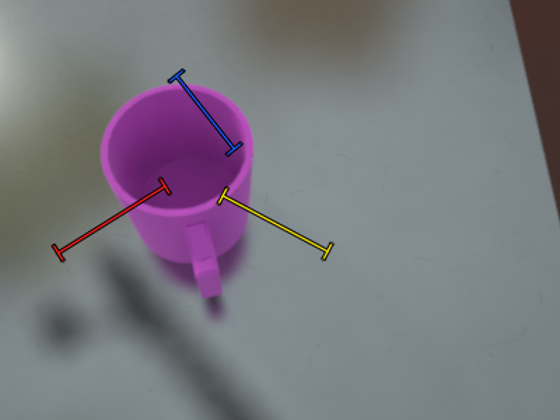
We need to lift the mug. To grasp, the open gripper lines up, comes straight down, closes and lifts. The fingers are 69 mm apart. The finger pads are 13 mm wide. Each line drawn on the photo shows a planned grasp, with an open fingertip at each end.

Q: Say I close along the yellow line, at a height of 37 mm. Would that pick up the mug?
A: Yes
